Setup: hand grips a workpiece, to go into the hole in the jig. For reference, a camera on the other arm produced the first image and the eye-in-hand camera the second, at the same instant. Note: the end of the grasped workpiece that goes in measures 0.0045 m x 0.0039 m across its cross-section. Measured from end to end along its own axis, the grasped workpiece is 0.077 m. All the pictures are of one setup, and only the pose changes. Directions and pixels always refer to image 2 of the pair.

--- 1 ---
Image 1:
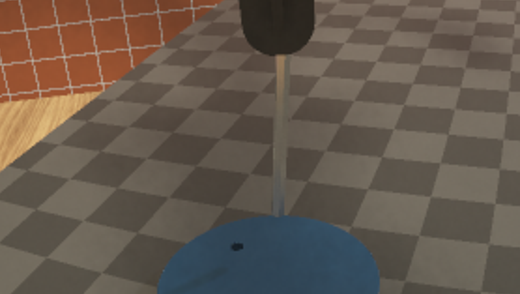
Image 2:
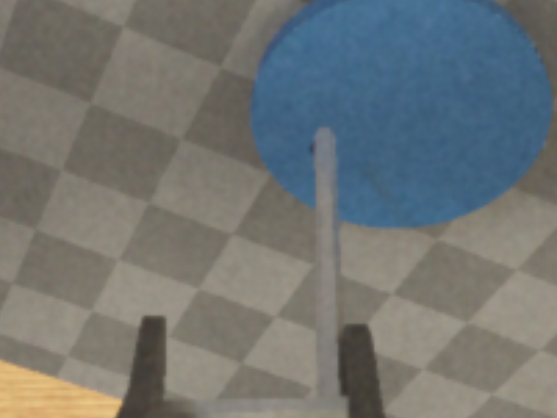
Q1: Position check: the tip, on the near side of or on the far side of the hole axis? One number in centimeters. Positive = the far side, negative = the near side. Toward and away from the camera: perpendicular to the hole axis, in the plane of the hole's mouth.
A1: -1.50

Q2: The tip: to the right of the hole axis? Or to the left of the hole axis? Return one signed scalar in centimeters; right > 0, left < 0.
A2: 0.16

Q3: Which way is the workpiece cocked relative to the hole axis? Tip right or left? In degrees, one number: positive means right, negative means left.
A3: 0

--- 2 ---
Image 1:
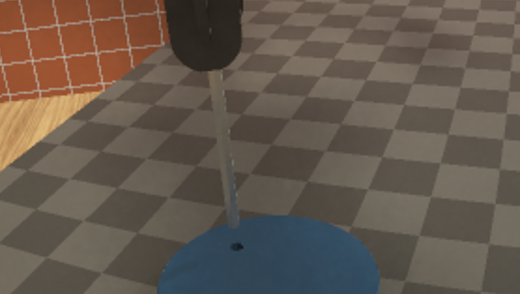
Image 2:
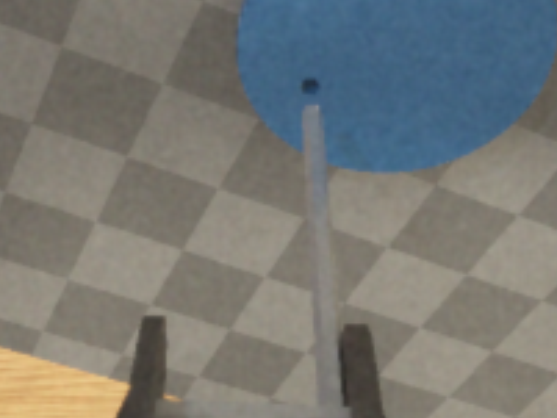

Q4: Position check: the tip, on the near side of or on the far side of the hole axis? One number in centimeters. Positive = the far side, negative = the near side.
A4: 0.00

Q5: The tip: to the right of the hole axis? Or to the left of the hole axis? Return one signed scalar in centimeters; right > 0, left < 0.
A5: 0.00

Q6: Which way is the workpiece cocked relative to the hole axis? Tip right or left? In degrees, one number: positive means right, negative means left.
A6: 0

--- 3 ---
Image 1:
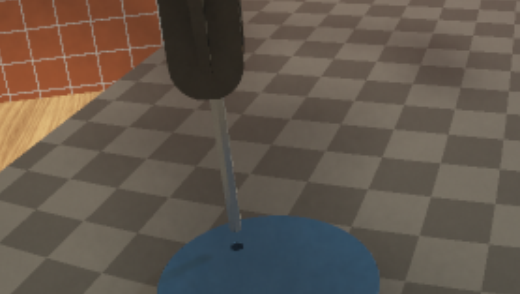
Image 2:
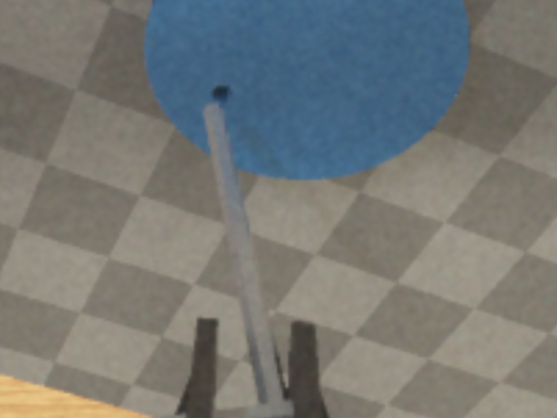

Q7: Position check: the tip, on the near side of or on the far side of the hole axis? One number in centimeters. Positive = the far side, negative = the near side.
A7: -0.02

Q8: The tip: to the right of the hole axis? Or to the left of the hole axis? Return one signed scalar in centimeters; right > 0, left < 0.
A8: -0.16

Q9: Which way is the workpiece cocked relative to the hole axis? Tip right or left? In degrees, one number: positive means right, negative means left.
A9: -11

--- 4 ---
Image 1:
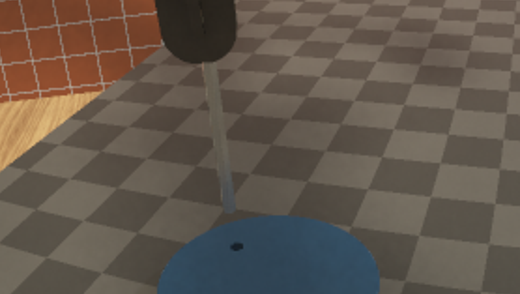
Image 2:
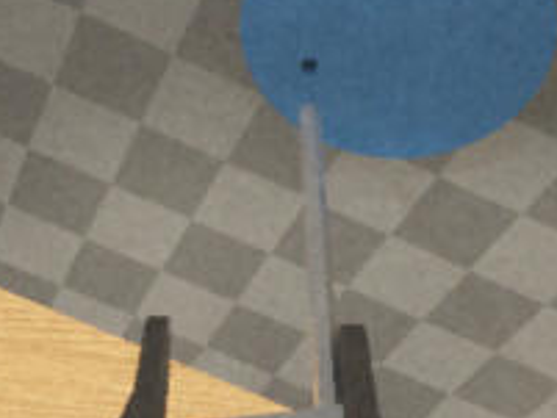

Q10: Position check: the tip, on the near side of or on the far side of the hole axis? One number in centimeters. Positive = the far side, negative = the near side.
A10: 0.06

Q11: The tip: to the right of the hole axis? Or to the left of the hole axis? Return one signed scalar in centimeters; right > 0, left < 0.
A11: 0.14

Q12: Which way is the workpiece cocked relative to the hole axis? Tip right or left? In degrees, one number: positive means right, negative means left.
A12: -7

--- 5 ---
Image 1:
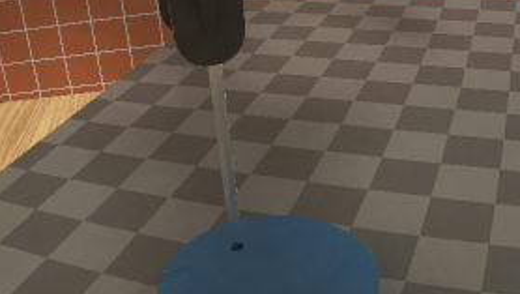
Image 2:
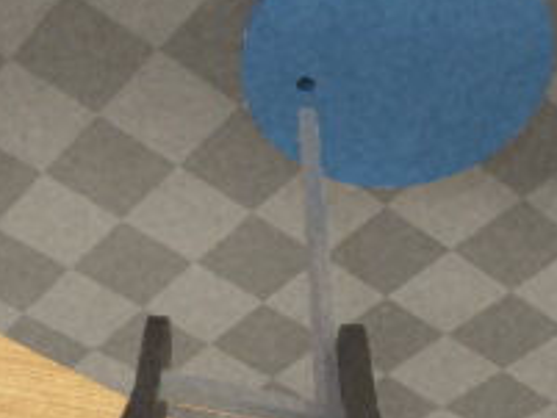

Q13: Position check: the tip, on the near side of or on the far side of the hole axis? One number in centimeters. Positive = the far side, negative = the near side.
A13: -0.02

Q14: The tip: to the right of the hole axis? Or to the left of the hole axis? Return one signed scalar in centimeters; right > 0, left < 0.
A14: 0.00

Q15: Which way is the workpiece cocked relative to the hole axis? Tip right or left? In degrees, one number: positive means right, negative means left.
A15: 0
